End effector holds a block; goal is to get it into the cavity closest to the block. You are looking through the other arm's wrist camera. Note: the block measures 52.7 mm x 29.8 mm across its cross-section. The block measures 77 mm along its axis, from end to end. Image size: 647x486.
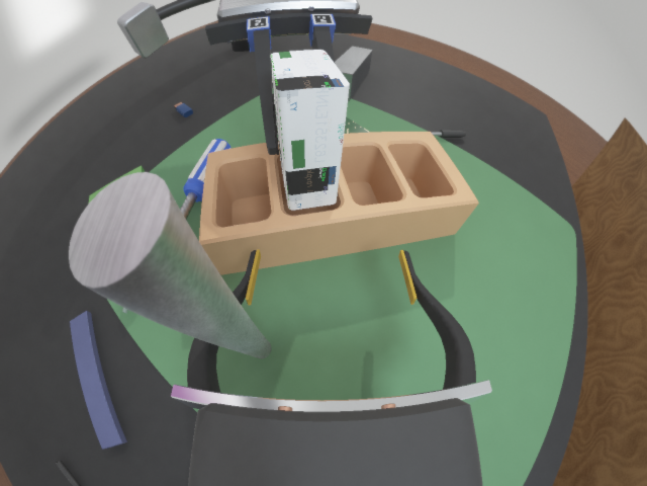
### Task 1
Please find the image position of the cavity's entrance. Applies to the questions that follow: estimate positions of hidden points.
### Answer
(306, 176)
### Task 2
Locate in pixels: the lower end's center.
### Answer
(306, 176)
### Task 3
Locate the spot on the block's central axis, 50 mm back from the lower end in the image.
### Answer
(304, 111)
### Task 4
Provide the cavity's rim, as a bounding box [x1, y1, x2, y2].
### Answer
[275, 146, 343, 214]
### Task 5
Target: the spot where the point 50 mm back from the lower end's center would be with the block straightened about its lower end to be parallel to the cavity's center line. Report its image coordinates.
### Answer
(304, 111)
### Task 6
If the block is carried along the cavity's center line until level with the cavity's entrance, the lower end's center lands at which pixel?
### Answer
(306, 179)
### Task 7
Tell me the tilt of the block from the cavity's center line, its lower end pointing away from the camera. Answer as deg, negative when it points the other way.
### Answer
0
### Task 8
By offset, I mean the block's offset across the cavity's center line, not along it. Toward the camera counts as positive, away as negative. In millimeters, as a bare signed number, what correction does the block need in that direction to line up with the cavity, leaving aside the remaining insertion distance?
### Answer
-2.4
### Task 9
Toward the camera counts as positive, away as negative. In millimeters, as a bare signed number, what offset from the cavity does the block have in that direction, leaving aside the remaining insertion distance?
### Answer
2.4
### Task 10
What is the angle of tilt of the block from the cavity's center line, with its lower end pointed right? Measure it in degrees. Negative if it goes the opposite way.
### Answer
0
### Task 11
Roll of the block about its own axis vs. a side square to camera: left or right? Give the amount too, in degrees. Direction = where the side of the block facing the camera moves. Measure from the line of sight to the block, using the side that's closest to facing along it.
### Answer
Right, 9°
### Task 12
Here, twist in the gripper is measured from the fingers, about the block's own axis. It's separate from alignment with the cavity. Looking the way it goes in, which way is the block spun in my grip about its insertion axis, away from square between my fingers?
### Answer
Counterclockwise
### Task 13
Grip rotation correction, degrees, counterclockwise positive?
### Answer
-2°
